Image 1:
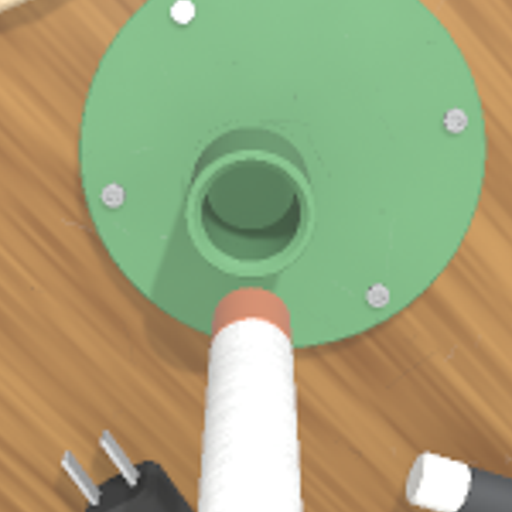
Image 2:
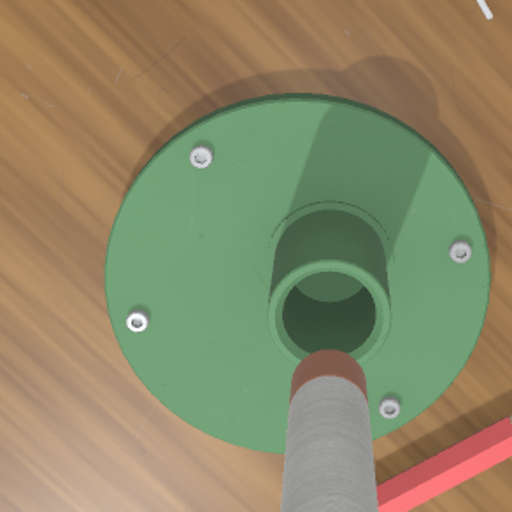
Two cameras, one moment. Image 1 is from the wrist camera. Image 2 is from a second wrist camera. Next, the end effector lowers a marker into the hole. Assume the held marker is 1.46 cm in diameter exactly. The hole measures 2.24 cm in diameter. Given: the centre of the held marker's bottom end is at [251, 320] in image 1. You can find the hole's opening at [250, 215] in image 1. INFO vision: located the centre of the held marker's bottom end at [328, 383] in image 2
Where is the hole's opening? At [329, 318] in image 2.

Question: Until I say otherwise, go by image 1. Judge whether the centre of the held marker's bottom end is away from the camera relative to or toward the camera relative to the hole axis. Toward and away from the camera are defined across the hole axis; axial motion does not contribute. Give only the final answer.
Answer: Away
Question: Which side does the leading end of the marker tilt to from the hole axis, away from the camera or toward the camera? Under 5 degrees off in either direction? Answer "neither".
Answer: Toward
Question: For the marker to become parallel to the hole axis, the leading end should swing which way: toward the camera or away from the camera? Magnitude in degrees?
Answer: 8.2 degrees away
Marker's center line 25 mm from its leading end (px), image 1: [250, 390]
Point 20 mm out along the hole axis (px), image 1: [251, 239]
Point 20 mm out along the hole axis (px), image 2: [328, 362]
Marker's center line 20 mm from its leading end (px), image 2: [328, 431]
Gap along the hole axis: 43 mm
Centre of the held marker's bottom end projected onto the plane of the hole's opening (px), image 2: [329, 282]
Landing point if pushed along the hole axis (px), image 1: [250, 254]
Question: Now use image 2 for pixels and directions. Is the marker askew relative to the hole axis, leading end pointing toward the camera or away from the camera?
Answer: Away
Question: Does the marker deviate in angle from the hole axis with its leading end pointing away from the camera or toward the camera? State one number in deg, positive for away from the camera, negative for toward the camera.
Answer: 8.2
